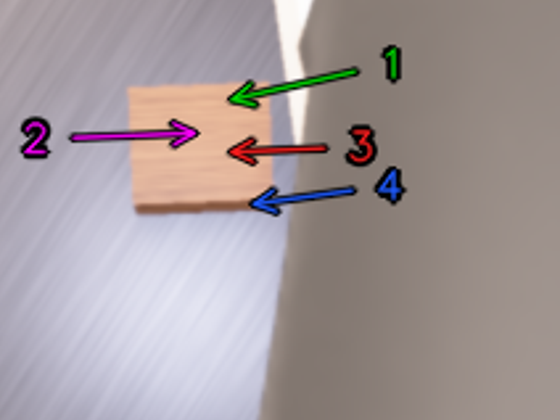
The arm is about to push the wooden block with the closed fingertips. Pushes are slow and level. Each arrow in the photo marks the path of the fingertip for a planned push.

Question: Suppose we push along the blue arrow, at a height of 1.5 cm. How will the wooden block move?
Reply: It slides, and turns clockwise by about 10° (seen from above).
